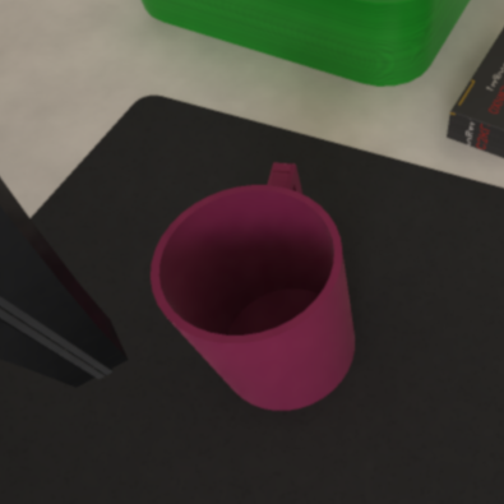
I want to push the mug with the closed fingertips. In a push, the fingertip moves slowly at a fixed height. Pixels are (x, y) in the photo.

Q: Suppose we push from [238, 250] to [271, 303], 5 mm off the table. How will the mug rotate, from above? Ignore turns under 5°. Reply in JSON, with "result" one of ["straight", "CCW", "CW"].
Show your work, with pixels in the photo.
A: In the photo, it goes mostly down.
The center of mass is at [276, 304]. Projected to the push's height, it's at [289, 332].
The push's line passes through the center of mass.
Pushing down, through the center of mass, slides it with almost no turn.
Answer: {"result": "straight"}
